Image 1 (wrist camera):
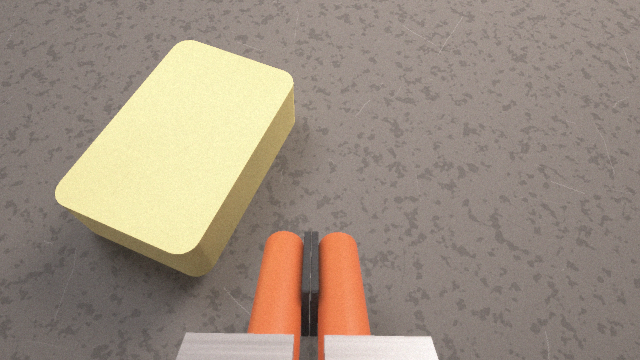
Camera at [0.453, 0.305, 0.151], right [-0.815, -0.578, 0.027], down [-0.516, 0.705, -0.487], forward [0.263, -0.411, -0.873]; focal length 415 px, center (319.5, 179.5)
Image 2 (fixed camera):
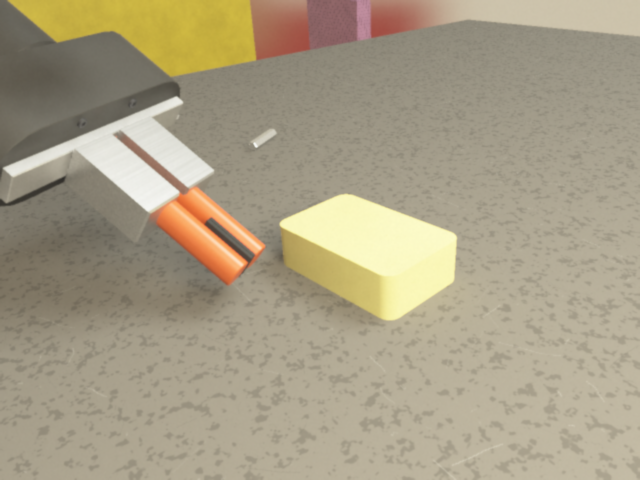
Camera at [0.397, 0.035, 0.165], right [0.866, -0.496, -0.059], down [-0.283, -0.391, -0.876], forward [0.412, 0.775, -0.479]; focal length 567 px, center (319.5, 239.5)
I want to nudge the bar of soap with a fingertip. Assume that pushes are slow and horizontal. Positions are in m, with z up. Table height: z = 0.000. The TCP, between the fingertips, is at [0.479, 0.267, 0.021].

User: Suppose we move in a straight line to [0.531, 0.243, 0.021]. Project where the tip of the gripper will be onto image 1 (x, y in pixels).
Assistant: [238, 126]

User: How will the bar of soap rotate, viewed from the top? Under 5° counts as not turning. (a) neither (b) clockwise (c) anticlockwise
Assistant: c
